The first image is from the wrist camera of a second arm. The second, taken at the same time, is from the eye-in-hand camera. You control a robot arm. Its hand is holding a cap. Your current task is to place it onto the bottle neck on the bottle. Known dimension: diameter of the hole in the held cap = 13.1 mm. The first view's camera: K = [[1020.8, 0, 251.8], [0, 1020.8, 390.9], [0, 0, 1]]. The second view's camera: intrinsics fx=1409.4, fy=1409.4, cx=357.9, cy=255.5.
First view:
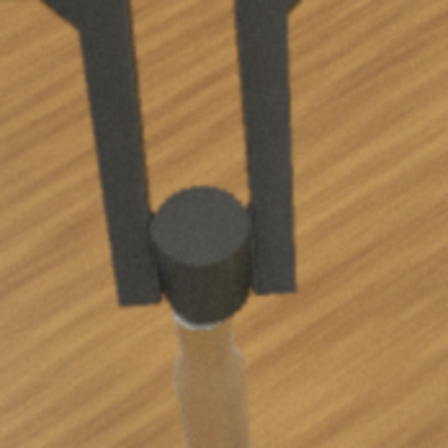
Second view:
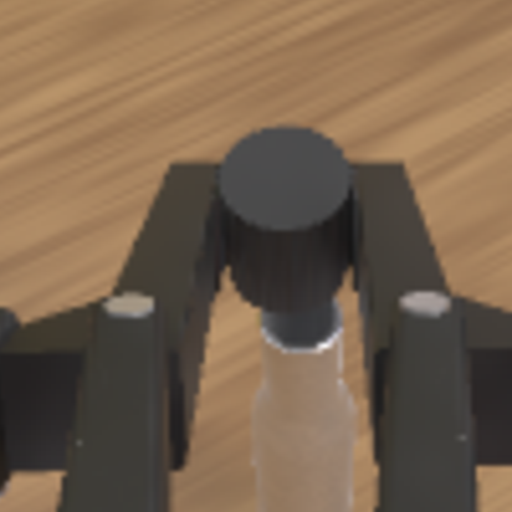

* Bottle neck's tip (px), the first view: [201, 303]
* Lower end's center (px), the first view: [207, 285]
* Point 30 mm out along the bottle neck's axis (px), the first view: [190, 212]
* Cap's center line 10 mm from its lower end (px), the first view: [204, 256]
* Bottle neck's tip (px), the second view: [301, 316]
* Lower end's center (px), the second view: [288, 263]
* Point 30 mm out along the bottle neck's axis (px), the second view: [298, 188]
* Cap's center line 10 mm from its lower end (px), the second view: [286, 221]
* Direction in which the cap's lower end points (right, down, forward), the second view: [-0.02, 0.56, 0.83]
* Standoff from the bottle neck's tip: 10 mm
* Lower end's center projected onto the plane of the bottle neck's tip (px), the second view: [289, 302]
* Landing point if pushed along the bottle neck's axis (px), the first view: [210, 312]
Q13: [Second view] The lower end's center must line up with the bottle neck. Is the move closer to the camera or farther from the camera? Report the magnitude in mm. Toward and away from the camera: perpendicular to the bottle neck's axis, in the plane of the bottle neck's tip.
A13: 2 mm closer
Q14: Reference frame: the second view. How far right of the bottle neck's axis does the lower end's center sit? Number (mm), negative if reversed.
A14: -2
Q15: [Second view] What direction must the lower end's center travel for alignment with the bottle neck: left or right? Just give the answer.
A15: Right
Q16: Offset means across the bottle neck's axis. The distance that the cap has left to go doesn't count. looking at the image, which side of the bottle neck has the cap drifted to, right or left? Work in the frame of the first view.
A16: right
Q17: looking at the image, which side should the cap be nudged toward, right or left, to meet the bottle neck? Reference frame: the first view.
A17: left
